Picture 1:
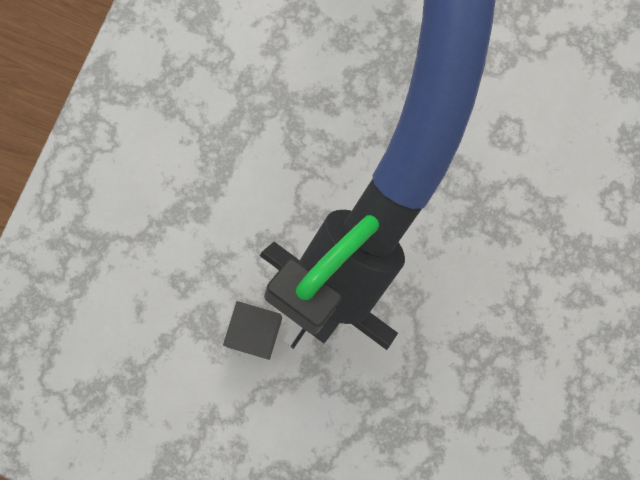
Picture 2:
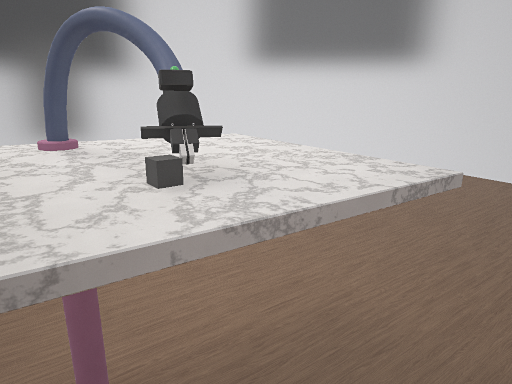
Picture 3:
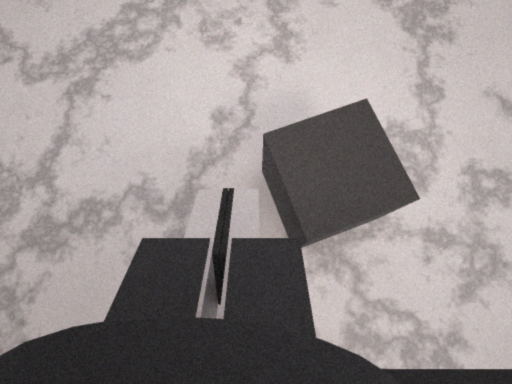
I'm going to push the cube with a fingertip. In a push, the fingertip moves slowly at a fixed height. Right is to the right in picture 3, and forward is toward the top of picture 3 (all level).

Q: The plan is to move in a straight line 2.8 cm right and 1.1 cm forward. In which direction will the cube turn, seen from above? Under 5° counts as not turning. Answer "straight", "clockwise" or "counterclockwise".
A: straight
